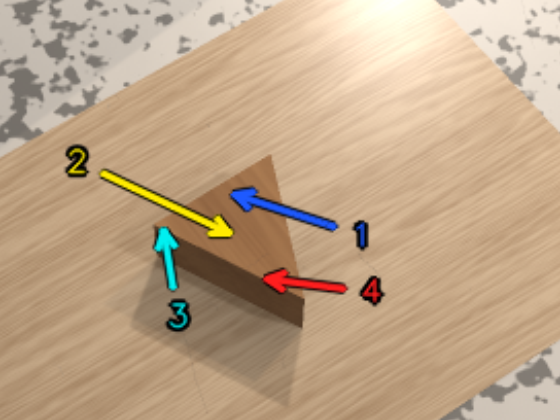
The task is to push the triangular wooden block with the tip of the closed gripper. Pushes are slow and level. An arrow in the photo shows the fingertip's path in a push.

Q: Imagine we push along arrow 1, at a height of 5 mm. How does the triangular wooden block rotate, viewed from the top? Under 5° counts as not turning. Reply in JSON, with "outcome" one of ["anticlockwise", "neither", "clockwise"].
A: {"outcome": "anticlockwise"}

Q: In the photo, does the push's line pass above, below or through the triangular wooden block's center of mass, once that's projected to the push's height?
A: Above it

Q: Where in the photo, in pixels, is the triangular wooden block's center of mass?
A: [242, 240]

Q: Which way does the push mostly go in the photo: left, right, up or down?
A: left

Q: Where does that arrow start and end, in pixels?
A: From [333, 226] to [234, 194]
